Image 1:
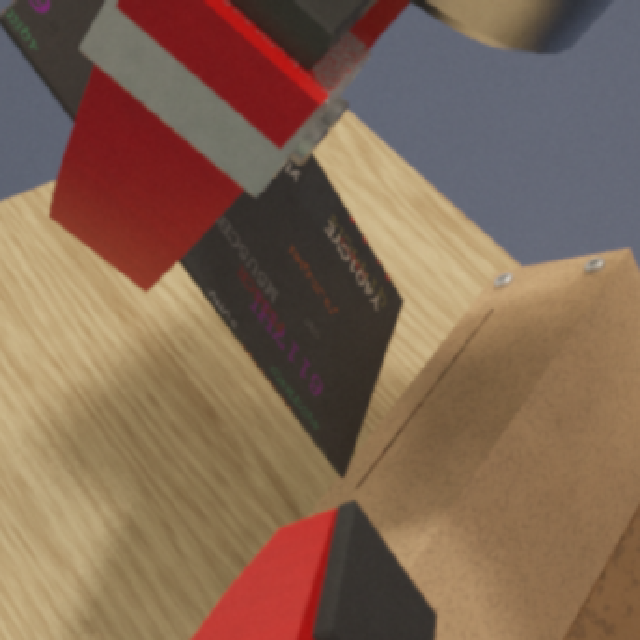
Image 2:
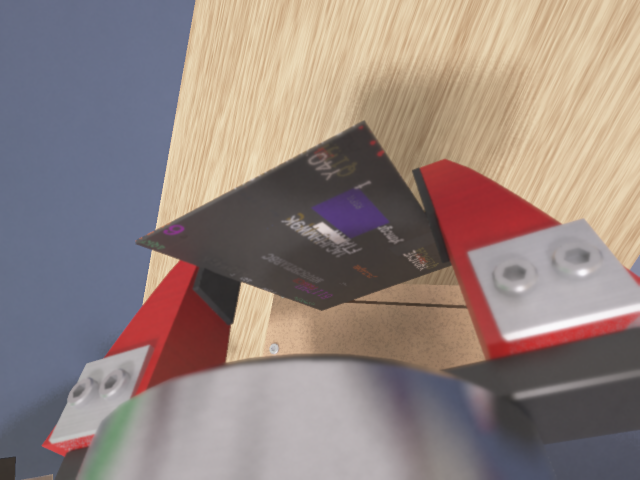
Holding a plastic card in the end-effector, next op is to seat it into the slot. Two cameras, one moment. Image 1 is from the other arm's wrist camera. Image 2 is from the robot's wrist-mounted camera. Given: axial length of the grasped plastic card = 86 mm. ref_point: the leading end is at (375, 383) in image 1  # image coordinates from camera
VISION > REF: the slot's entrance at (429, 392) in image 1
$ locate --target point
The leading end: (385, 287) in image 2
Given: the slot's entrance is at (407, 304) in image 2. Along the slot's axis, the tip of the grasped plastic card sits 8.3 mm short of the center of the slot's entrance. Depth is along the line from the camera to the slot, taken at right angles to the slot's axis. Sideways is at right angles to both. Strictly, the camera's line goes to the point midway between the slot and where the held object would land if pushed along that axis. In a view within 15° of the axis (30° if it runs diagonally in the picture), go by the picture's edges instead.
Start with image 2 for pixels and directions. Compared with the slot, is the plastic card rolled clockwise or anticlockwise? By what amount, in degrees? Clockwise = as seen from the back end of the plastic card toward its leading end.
anticlockwise, 20°
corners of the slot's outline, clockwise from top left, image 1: (488, 312), (492, 311), (362, 484), (357, 484)
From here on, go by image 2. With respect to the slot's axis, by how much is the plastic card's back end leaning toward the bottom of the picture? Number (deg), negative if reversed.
3
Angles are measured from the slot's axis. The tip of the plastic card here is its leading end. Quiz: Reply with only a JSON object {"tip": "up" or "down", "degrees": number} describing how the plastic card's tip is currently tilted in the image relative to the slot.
{"tip": "up", "degrees": 3}
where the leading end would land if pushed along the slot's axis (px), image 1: (397, 416)
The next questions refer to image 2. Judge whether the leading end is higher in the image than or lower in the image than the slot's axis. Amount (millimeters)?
higher, 4.9 mm
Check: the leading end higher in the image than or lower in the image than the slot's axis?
higher
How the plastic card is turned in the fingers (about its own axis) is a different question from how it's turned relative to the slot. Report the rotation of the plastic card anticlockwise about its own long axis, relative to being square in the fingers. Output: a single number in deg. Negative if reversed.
1
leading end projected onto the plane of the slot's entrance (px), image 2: (391, 293)
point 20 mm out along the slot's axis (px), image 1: (376, 310)
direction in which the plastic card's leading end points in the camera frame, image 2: [0.47, 0.30, 0.83]
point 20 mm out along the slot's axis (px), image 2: (393, 290)
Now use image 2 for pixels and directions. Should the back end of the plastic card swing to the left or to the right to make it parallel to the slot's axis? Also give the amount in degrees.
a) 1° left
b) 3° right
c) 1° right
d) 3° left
b
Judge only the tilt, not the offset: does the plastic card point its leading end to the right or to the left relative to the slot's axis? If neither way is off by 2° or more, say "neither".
right
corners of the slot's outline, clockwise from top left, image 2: (343, 299), (483, 306), (483, 309), (343, 302)
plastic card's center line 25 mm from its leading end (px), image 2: (359, 270)
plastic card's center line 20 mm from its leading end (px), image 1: (319, 300)
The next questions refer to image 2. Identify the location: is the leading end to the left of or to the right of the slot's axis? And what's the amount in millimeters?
left, 5.9 mm
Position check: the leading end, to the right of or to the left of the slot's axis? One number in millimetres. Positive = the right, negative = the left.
-5.9
